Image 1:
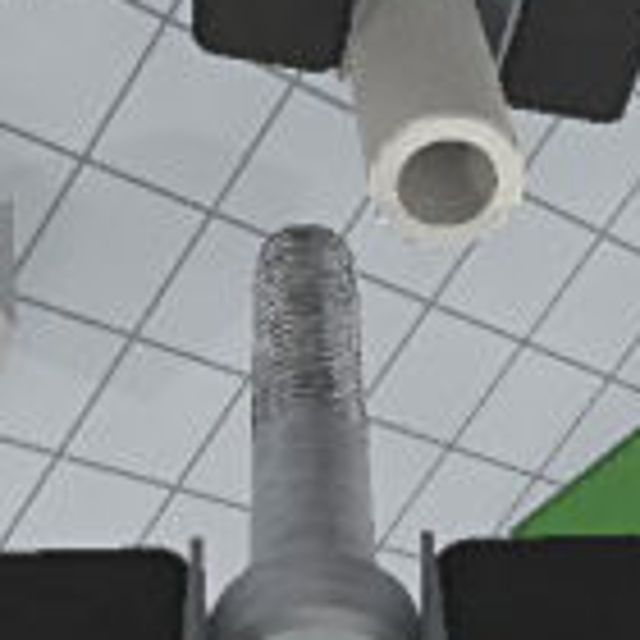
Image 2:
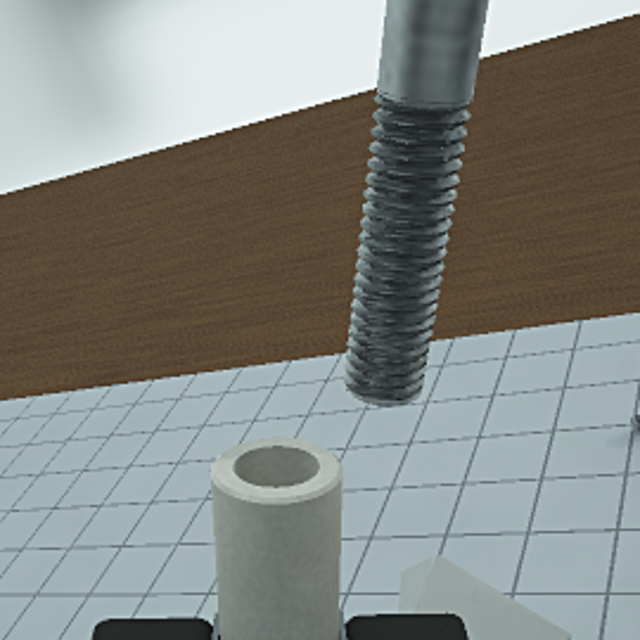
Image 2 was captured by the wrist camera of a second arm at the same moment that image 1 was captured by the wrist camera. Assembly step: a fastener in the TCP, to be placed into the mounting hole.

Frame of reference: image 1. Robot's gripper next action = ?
Tilt the fastener's back end 6° to the far side, pivoting on its tip. Shift the fastener 12.2 mm right and 2.1 mm to the near side. Then push it straight in.
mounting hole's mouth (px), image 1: (447, 183)
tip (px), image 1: (305, 265)
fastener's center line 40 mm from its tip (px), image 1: (313, 577)
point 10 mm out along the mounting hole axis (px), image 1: (463, 252)
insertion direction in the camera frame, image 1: [-0.09, -0.62, 0.78]
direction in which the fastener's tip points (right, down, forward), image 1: [-0.04, -0.54, 0.84]
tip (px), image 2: (382, 388)
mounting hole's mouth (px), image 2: (276, 466)
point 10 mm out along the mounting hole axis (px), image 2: (274, 367)
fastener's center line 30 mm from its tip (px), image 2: (430, 51)
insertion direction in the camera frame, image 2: [0.01, 0.85, 0.53]
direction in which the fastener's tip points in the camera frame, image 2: [-0.06, 0.80, 0.60]
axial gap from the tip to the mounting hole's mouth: 4.9 mm
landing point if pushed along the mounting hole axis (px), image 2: (380, 433)
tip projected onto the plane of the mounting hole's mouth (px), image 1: (301, 231)
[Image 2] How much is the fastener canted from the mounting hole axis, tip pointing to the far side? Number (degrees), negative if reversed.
5
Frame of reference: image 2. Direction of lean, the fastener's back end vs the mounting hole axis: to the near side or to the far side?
near side
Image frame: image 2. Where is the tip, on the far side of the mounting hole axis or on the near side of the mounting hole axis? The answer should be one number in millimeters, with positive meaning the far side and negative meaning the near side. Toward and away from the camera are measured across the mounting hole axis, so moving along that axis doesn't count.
7.2
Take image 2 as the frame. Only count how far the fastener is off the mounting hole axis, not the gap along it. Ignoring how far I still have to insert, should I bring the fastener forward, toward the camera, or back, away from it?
I should bring it forward.
